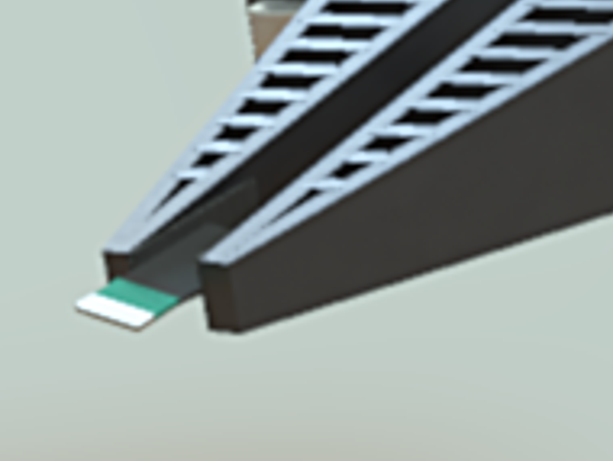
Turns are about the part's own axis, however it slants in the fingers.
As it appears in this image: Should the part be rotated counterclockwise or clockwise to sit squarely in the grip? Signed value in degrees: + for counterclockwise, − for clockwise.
12
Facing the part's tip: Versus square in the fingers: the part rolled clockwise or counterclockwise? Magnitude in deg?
clockwise, 12°
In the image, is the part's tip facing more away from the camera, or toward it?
toward
